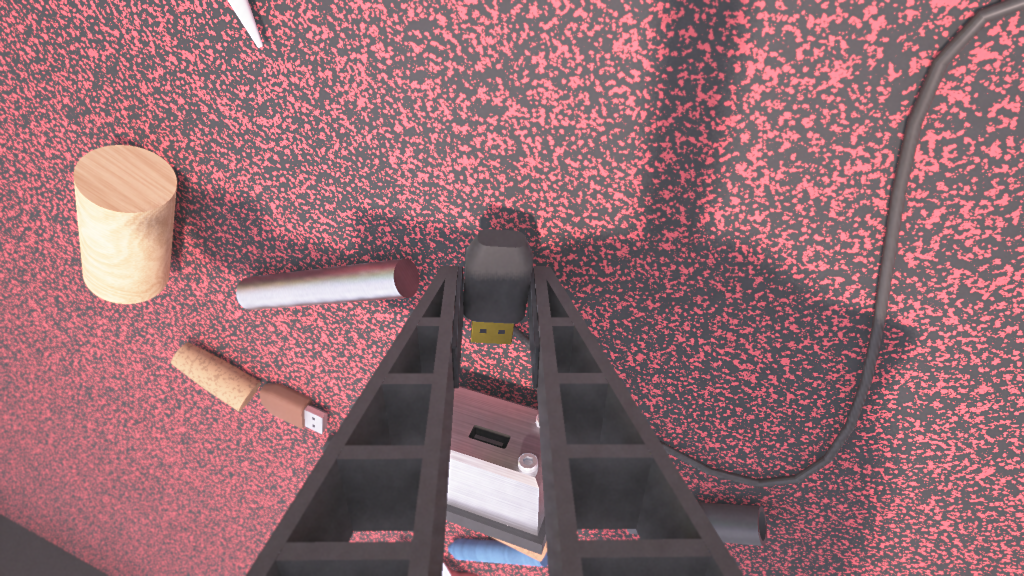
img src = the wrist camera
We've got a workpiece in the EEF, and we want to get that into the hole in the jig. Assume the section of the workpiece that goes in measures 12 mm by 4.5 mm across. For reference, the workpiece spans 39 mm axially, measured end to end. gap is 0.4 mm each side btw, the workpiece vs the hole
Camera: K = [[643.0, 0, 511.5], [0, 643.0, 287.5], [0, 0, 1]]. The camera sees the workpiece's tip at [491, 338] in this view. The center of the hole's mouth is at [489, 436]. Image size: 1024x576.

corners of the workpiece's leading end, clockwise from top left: [471, 331], [511, 333], [511, 345], [470, 343]
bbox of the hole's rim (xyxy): [467, 424, 511, 449]
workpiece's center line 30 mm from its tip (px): [498, 265]
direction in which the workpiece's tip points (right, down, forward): [-0.09, 0.69, 0.72]
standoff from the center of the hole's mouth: 34.4 mm
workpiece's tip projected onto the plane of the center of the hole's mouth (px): [494, 409]

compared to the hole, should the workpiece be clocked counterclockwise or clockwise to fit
clockwise

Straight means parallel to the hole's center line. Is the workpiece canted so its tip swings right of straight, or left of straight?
Left

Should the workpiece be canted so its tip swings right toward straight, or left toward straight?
Right

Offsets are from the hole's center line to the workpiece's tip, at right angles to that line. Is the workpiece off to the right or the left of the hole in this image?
The right

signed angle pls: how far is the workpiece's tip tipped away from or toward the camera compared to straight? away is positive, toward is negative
+4°

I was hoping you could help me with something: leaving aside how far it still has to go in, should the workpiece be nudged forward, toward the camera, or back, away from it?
forward

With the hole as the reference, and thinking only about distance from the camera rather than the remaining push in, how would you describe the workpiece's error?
Further from the camera than the target
